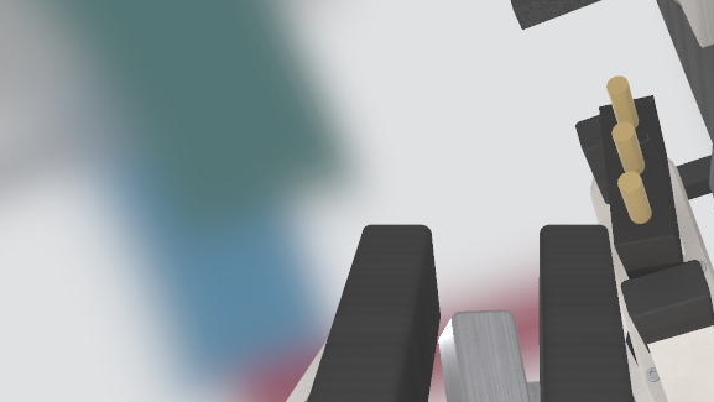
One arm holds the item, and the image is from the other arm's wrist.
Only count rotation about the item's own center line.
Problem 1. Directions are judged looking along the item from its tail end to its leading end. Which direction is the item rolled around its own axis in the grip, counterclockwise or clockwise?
counterclockwise

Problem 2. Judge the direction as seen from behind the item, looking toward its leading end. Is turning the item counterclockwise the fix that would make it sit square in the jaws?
no

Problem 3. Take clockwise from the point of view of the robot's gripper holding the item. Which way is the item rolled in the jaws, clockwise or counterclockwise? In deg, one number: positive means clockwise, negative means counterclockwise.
-8.8

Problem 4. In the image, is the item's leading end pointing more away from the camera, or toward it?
toward
